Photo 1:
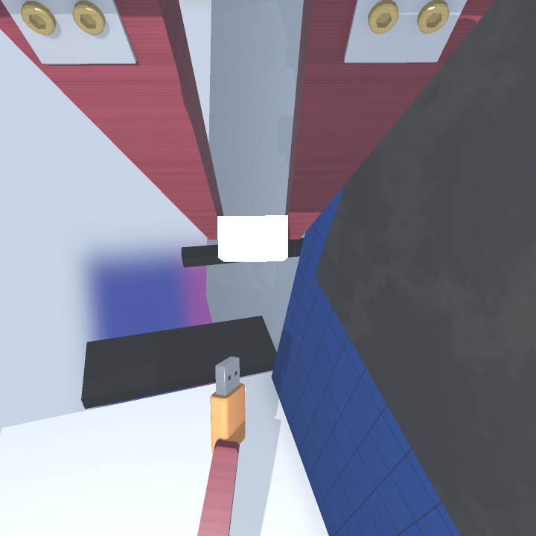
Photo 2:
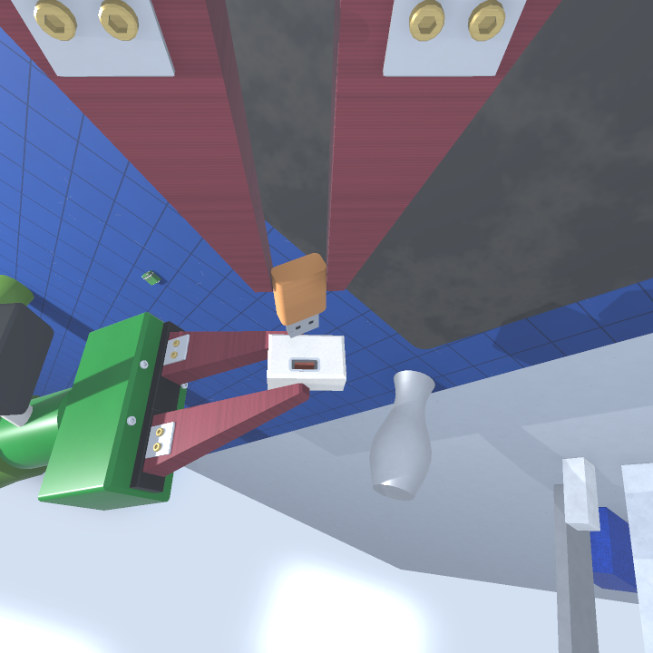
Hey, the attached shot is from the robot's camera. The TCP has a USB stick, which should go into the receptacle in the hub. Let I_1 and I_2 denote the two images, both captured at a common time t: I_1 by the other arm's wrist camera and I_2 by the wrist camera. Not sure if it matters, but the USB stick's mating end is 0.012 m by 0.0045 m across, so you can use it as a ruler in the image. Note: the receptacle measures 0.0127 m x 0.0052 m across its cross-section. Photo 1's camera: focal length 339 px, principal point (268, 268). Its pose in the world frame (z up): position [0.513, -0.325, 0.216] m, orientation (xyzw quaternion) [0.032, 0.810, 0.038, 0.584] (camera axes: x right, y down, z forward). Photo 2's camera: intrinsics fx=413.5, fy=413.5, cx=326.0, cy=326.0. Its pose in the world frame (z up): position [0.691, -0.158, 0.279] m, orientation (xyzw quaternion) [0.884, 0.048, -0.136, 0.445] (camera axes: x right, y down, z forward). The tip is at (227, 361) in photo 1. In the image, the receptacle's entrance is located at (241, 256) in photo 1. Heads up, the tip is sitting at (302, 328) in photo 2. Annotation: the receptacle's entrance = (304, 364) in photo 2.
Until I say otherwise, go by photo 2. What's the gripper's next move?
Tilt the USB stick's tail end 4.4 degrees right, pivoting on its tip. Twist it 24.5 degrees clockwise, as seen from its tail end. Move the USB stick 2 mm right and 6 mm farther from the camera. Then push it straight in.

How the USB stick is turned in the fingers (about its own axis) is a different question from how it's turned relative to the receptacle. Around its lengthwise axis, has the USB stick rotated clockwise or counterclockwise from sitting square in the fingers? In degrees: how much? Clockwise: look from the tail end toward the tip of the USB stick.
24.5 degrees counterclockwise

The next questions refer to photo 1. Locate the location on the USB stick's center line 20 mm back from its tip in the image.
(228, 408)

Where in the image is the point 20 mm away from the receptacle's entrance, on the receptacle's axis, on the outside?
(242, 305)

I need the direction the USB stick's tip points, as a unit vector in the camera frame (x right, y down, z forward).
[-0.01, -1.00, -0.07]

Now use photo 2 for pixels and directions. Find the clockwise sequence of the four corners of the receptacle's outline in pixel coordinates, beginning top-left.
(291, 359), (317, 359), (317, 369), (291, 369)

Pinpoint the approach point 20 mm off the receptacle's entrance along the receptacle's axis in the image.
(306, 344)

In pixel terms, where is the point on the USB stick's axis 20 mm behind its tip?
(300, 297)

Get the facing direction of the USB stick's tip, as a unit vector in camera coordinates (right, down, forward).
[-0.02, 0.53, 0.85]

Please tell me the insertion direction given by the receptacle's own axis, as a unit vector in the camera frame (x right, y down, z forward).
[-0.09, 0.53, 0.84]

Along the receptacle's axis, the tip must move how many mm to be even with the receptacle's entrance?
43 mm

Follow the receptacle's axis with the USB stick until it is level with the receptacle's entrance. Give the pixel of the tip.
(298, 376)

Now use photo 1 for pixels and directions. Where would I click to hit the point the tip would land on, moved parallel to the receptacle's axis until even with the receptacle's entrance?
(225, 257)

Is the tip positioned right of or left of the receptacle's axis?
Left

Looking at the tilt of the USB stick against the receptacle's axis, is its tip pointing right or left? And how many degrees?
0.4 degrees right
